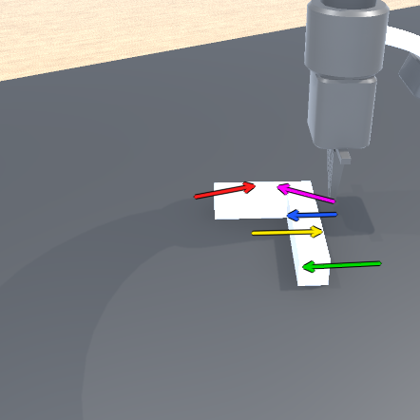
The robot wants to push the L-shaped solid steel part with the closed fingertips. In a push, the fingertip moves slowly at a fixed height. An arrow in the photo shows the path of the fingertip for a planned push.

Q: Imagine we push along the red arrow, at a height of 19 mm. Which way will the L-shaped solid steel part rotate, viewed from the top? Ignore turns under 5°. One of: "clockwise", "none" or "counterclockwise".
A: clockwise

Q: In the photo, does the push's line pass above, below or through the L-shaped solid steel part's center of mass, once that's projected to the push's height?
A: Above it

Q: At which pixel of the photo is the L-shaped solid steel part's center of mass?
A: [284, 218]

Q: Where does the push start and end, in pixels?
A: From [195, 196] to [252, 186]
